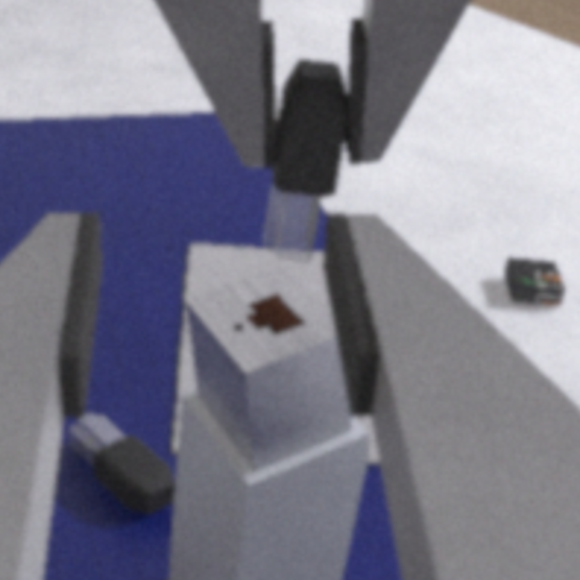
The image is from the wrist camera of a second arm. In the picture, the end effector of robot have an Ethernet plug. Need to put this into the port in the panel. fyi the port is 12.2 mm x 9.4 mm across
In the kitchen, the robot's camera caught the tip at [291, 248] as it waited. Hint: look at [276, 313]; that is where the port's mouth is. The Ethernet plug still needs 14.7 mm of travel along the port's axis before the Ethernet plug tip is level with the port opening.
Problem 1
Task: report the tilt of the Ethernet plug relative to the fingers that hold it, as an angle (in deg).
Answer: 19.6°
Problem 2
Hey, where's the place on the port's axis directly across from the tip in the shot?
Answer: [272, 255]
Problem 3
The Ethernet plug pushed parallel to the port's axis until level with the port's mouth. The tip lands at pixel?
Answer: [294, 307]
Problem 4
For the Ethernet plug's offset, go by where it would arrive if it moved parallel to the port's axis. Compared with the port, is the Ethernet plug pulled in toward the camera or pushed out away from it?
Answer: Pushed out
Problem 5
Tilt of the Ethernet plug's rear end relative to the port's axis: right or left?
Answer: right
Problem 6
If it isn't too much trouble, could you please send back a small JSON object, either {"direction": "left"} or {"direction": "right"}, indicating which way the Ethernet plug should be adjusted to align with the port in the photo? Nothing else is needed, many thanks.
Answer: {"direction": "left"}
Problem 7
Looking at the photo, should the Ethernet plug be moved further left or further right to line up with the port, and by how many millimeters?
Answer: Further left, 3.9 mm
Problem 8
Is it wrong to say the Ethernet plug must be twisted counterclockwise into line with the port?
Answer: No
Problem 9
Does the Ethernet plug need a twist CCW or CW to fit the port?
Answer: It needs a 26.5° twist CCW.
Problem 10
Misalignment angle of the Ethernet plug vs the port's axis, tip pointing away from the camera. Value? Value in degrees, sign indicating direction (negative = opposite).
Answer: -6.0
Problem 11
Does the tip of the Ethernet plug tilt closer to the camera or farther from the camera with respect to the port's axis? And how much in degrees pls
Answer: closer, 6.0°
